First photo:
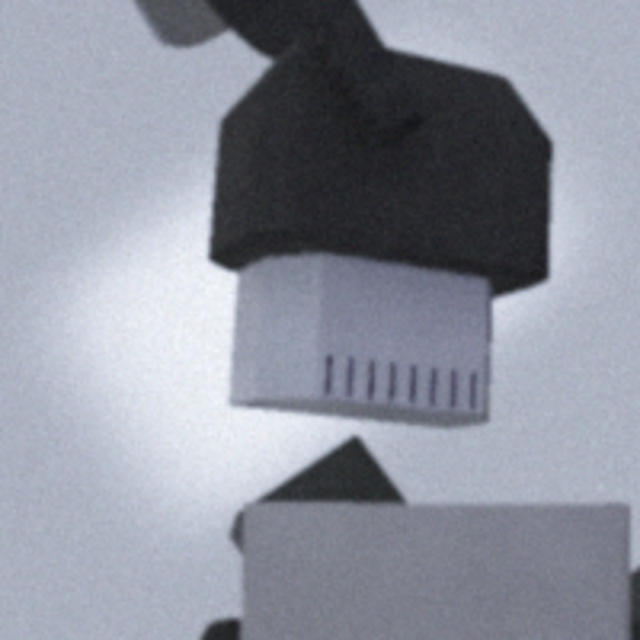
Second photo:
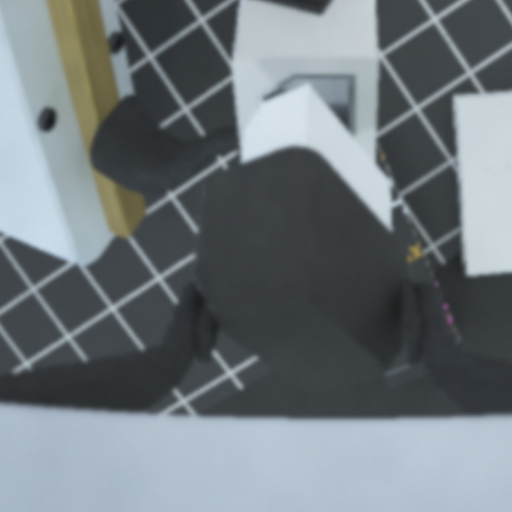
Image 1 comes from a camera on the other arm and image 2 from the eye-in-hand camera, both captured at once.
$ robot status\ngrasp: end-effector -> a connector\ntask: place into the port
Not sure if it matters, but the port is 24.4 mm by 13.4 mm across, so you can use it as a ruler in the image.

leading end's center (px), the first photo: (370, 413)
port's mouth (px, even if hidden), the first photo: (439, 510)
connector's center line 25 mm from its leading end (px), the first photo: (385, 155)
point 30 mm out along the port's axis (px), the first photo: (440, 192)
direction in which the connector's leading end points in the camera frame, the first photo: [-0.04, 0.98, -0.18]
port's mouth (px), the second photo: (307, 135)
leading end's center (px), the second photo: (313, 149)
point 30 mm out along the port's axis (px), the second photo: (303, 292)
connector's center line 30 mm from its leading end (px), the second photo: (306, 327)
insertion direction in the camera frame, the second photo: [-0.03, -0.68, 0.73]
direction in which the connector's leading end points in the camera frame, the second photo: [-0.01, -0.71, 0.70]
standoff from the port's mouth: 9.0 mm
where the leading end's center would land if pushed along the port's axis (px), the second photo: (314, 106)
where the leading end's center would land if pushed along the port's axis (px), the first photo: (369, 510)
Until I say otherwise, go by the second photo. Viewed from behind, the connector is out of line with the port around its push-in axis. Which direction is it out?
Counterclockwise
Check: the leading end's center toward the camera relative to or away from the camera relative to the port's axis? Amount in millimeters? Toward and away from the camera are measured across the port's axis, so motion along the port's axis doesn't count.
toward, 6.4 mm
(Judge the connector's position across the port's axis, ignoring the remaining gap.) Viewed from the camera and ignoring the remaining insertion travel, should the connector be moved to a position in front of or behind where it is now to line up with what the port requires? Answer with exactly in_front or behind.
behind
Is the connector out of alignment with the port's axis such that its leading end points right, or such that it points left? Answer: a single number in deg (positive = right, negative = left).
+1
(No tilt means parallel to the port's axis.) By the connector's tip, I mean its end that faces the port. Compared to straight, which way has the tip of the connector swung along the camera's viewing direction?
Toward the camera
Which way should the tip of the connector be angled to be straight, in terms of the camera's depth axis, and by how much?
Away from the camera, 2°
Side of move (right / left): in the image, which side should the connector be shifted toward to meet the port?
Left
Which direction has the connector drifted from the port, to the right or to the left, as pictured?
It has drifted to the right.
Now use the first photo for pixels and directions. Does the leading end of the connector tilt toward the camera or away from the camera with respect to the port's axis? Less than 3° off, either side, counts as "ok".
ok
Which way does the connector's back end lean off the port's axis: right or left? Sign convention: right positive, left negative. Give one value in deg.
+2
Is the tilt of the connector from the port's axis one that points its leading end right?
no
